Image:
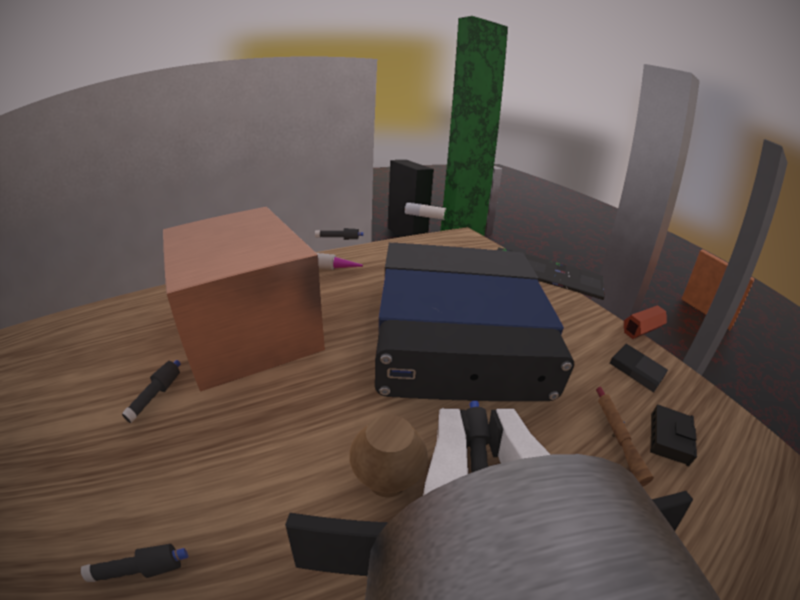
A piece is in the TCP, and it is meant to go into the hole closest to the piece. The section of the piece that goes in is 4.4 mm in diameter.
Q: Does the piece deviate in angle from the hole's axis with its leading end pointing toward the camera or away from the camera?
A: toward
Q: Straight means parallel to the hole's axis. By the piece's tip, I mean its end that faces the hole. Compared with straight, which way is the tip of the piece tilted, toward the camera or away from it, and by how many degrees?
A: Toward the camera, 10°
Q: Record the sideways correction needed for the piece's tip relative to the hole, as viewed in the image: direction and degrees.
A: Left, 3°
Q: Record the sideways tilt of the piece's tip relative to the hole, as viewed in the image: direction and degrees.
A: Right, 3°
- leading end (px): (474, 403)
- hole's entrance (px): (474, 377)
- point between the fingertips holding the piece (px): (475, 423)
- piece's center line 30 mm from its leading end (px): (479, 460)
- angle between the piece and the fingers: 28°
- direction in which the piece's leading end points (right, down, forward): [0.04, -0.67, 0.75]
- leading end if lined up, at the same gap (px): (478, 402)
